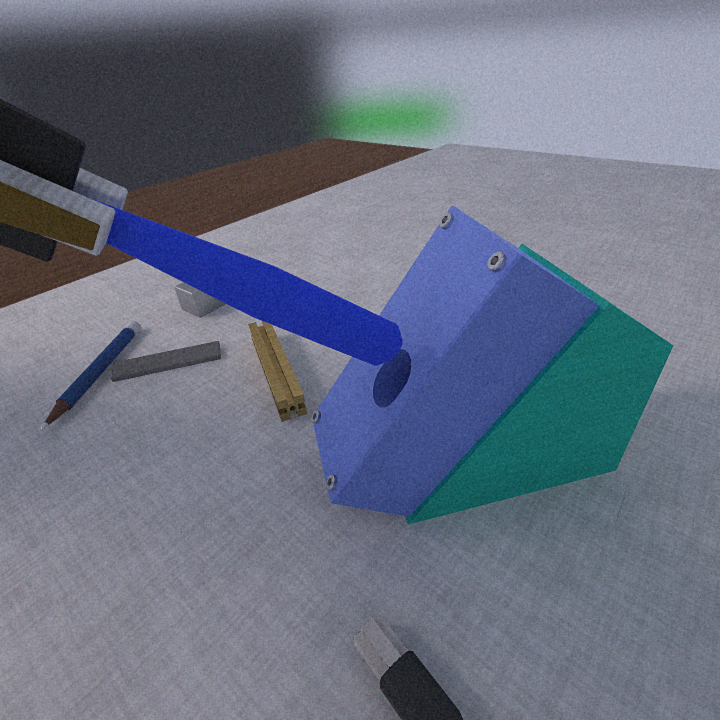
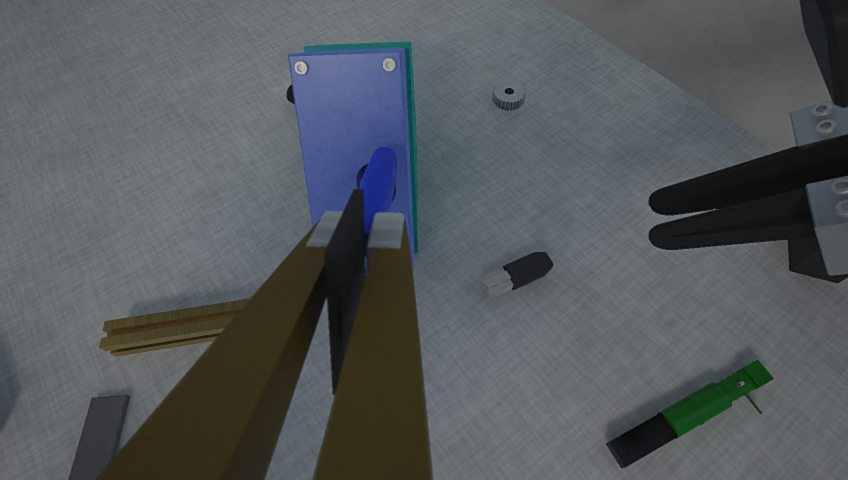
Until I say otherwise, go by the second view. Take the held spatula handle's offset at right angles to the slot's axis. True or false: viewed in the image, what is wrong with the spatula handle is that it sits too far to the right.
True
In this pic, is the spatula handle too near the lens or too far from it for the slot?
Too near
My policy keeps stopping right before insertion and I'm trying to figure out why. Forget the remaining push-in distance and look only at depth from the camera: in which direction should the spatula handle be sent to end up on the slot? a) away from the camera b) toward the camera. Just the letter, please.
a
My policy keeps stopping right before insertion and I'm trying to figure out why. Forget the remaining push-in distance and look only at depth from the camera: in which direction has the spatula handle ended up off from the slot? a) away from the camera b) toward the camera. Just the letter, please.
b
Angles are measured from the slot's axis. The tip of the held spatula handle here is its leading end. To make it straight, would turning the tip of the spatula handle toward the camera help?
Yes
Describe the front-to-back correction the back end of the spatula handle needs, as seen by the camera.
Leaning away from the camera
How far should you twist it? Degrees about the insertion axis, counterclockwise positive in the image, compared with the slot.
+3
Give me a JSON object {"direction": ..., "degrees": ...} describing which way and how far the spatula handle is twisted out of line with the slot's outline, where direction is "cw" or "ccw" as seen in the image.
{"direction": "cw", "degrees": 3}
